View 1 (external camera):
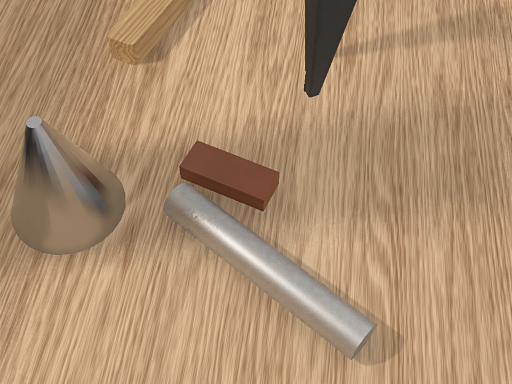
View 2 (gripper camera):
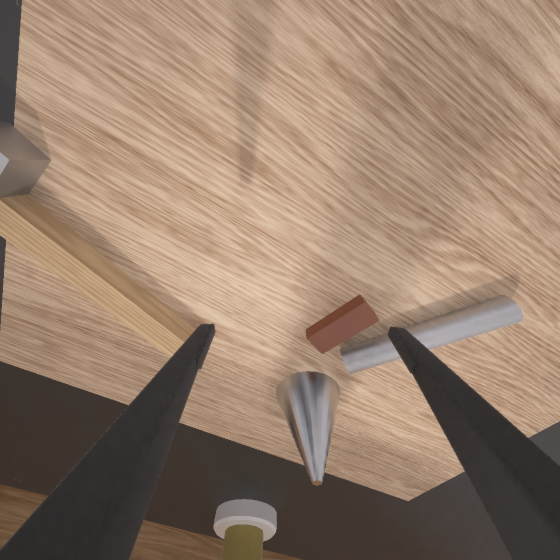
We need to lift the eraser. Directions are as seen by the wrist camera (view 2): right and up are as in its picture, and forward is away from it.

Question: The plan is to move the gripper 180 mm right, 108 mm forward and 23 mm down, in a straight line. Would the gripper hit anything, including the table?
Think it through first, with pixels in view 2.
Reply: Path of the gripper's tip: (301, 329) to (482, 329)
Height above the table: 63 mm to -25 mm
After 102 mm, a finger hits the steel rod at (477, 331).
Answer: Yes.

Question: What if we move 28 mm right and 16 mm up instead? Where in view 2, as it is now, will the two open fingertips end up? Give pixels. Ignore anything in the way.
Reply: (273, 293) and (446, 296)

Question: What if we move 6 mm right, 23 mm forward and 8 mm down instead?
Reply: (237, 332) and (381, 335)

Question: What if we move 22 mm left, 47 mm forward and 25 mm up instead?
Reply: (202, 277) and (324, 279)

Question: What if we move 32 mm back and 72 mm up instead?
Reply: (190, 138) and (431, 142)

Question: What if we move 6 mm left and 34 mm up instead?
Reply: (202, 256) and (375, 259)
